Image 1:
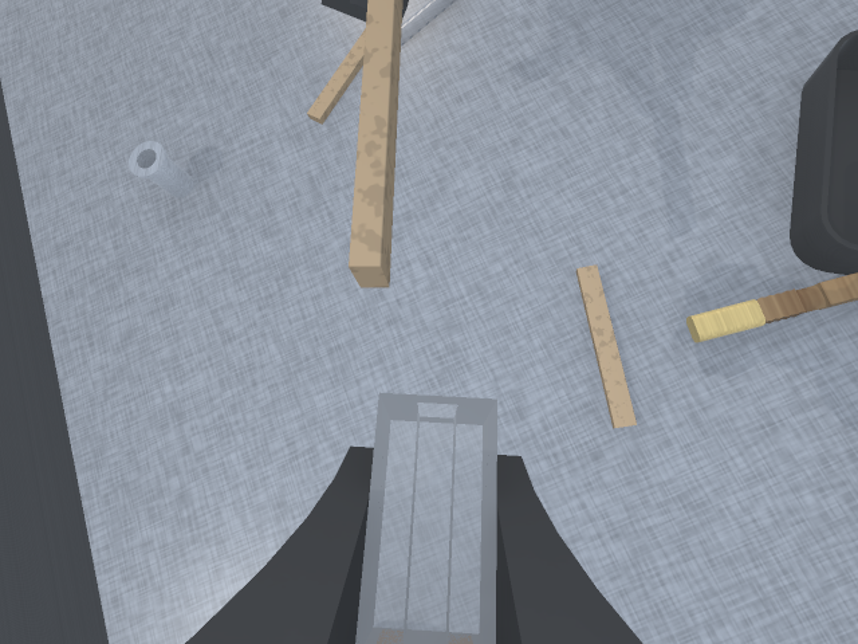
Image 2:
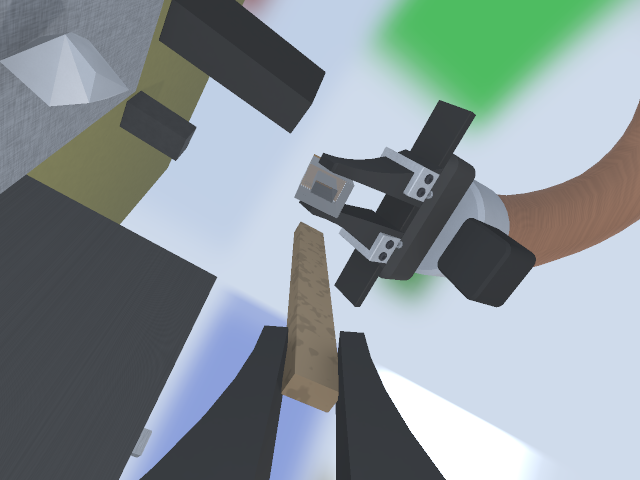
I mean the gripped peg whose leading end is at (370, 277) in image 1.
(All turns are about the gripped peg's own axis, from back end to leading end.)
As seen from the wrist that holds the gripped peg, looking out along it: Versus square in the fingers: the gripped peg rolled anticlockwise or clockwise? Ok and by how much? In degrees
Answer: 26° clockwise
